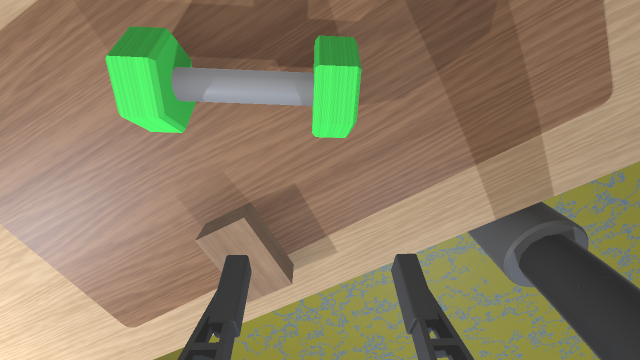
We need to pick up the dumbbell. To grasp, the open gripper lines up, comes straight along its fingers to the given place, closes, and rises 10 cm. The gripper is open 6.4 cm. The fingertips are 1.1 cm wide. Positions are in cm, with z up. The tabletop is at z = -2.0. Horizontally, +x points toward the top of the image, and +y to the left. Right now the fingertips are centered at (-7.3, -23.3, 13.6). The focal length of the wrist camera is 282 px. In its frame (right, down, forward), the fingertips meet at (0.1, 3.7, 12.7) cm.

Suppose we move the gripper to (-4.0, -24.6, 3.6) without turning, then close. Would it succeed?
No

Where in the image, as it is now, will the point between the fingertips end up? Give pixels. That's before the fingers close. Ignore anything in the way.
(334, 133)

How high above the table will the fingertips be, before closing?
5.6 cm

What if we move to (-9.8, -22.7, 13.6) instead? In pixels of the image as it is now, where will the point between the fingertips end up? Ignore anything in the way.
(310, 304)
